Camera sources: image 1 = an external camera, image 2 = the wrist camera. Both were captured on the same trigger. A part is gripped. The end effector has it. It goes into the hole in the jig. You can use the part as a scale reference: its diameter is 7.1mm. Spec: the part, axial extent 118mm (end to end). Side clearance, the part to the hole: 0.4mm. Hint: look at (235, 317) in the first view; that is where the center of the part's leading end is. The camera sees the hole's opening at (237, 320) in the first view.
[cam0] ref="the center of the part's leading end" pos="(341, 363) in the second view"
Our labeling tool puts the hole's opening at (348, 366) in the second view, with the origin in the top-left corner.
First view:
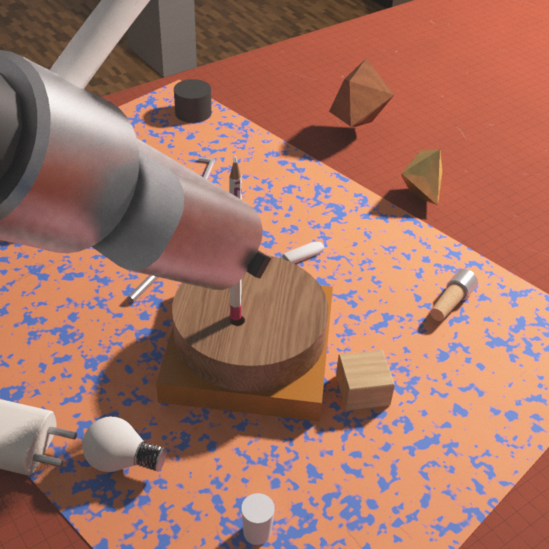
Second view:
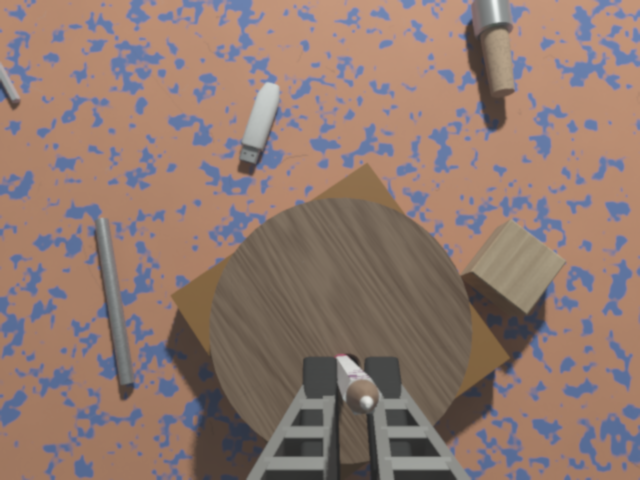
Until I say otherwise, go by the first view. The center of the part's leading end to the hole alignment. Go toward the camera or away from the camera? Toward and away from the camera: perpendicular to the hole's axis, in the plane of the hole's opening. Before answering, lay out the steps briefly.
Leading end at (235, 317), hole at (237, 320)
Gap along the axis ≈ 0.2 mm
Pushed straight in, it lands at (235, 317)
Its miss has a component of 3.2 px away from the camera
Scale that way ≈ 1.19 px/mm
Offset = 3.2 / 1.19 = 2.7 mm
So: Toward
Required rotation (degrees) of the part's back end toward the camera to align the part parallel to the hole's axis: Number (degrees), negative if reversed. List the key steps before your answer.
If it were straight, the part would be seen about 44° from end-on
It's seen about 44° from end-on
Its back end leans 44 - 44 = 0°
So: 0
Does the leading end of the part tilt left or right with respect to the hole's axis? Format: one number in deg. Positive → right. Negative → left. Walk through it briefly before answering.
Leading end at (235, 317)
50 mm back along its center line: (235, 256)
If it were straight, that would be at (235, 256)
The difference has a component of 0.0 px left
At about 1.76 px/mm, that's 0.0 / 1.76 = 0.0 mm
Its back end leans asin(0.0 / 50) = 0° that way
So: 0
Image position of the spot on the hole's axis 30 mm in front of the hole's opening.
(237, 285)
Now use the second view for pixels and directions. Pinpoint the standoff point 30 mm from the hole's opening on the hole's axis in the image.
(353, 372)
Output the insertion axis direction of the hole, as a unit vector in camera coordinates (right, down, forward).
[0.00, 0.16, 0.99]
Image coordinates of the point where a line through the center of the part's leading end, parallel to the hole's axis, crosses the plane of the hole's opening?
(341, 363)
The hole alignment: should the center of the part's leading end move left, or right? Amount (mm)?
Right, 2.6 mm
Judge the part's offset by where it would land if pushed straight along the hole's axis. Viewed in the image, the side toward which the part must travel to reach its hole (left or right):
Right
